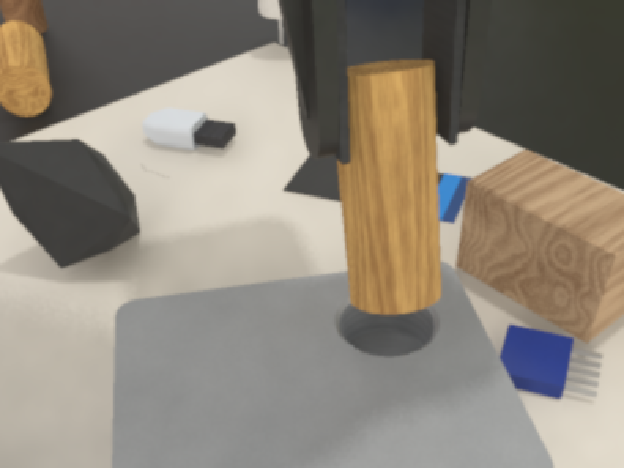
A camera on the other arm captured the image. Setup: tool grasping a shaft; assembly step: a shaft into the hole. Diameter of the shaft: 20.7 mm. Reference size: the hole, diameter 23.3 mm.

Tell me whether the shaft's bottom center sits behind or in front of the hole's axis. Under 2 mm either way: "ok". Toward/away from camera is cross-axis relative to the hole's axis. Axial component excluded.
In front

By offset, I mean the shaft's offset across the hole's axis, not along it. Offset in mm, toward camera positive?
4.0 mm

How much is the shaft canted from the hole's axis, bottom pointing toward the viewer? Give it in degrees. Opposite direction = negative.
17

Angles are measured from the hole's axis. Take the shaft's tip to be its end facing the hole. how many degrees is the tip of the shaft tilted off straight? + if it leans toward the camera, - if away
+17°

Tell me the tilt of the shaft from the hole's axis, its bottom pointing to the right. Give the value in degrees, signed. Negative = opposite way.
7
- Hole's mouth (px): [386, 320]
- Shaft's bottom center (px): [395, 295]
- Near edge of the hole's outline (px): [384, 353]
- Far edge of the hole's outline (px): [388, 289]
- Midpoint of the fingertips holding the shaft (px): [386, 141]
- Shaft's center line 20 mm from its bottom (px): [390, 209]
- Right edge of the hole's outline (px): [434, 322]
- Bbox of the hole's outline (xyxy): [339, 289, 434, 353]
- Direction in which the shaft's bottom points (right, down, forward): [0.11, 0.88, 0.47]
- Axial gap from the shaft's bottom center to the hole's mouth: 11.2 mm
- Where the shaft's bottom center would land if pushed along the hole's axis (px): [393, 331]
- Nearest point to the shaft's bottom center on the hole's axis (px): [388, 284]
